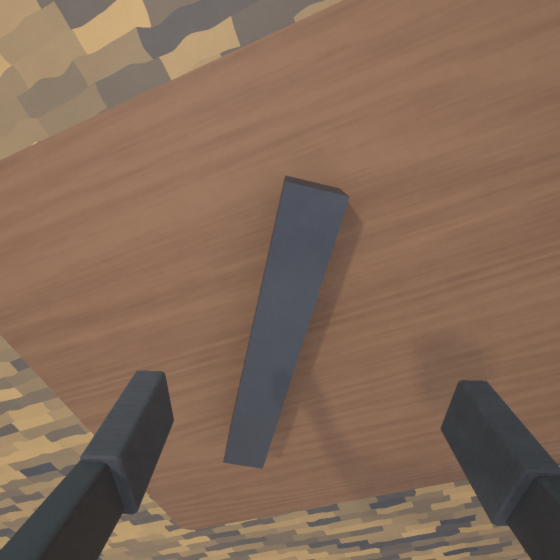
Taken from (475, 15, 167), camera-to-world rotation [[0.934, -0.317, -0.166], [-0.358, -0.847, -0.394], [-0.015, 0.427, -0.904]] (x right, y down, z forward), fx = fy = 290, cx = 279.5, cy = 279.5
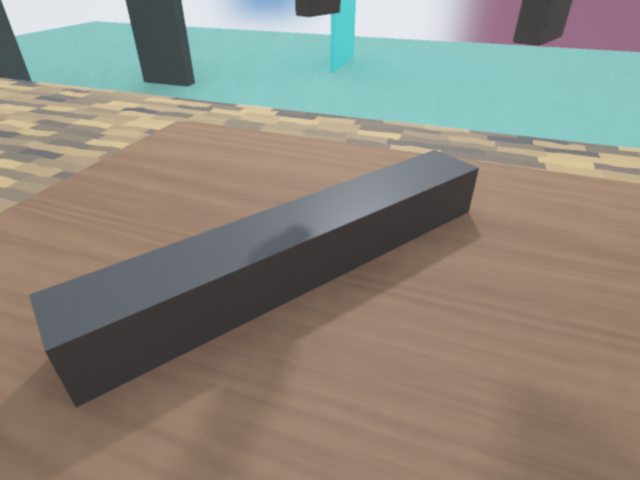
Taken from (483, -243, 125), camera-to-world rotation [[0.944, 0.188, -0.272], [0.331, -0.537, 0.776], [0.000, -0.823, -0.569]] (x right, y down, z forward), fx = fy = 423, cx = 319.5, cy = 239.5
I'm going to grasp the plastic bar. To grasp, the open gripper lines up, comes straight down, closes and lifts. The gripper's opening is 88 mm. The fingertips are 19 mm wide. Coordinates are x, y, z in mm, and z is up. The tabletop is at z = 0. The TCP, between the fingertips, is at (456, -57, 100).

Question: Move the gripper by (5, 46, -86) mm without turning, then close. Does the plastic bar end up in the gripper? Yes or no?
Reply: Yes

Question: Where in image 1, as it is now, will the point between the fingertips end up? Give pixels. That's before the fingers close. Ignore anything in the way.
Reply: (277, 205)

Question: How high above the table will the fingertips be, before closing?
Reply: 15 mm

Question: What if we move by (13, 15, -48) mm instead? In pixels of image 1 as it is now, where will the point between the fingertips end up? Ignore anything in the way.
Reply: (318, 283)

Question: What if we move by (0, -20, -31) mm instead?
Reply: (318, 376)

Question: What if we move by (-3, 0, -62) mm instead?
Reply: (293, 305)

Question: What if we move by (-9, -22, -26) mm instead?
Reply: (300, 392)

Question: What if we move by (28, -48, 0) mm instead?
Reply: (423, 471)

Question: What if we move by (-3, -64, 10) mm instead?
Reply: (358, 541)

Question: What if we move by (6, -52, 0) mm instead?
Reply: (366, 489)

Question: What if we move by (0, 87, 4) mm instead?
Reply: (161, 101)
